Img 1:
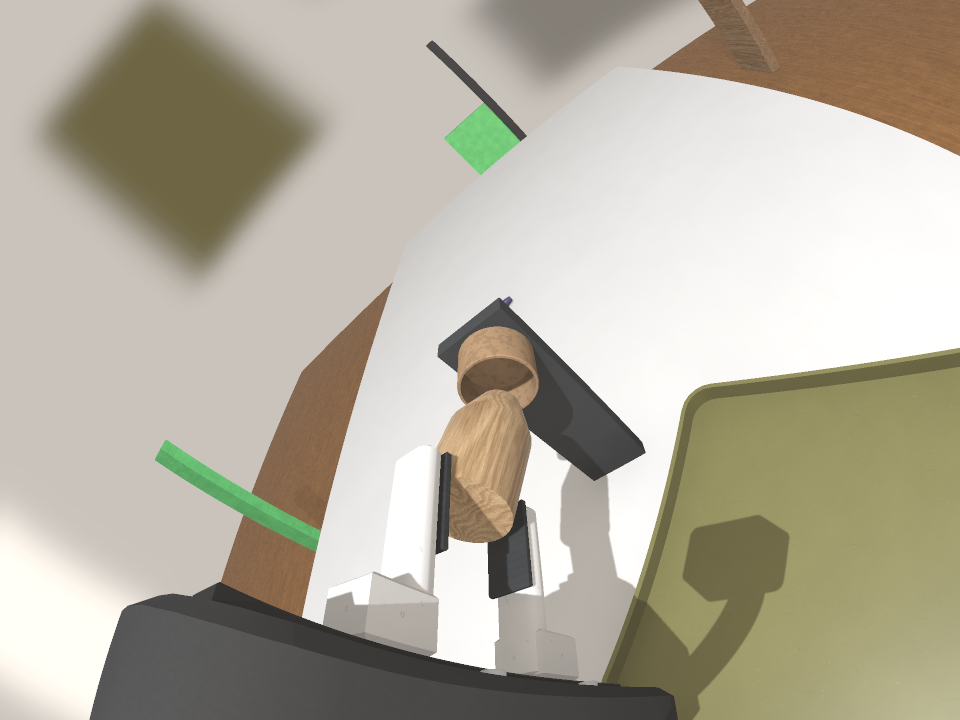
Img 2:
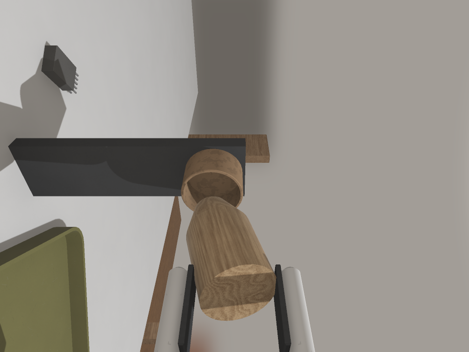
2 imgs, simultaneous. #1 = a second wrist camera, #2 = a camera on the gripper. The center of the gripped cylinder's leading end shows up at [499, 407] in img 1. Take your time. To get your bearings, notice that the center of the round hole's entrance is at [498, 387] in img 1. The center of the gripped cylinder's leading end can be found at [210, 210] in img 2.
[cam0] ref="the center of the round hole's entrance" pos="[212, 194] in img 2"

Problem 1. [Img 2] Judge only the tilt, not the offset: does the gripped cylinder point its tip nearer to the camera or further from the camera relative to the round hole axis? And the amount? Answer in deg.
Further, 8°
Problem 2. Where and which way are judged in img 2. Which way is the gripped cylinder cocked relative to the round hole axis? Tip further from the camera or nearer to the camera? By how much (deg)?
Further, 8°
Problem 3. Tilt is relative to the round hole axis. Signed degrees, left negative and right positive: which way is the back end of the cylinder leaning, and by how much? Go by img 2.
+14°
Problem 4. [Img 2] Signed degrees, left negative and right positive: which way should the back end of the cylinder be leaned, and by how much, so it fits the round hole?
-14°
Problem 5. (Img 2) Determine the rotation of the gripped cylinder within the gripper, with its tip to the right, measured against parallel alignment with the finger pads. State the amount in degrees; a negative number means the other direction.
-15
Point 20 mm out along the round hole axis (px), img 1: [500, 423]
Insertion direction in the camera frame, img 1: [0.00, -0.62, 0.79]
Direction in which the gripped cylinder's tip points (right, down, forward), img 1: [0.25, -0.50, 0.83]
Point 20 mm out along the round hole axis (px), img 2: [209, 222]
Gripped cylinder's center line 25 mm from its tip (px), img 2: [222, 243]
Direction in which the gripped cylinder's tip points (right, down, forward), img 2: [-0.26, -0.51, 0.82]
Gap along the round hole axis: 0.0115 m
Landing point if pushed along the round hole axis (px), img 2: [212, 194]
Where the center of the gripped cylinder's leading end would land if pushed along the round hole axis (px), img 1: [498, 387]
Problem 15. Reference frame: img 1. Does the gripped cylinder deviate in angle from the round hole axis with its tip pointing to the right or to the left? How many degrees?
Right, 14°
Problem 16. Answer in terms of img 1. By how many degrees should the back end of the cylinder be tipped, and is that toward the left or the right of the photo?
14°, toward the right.
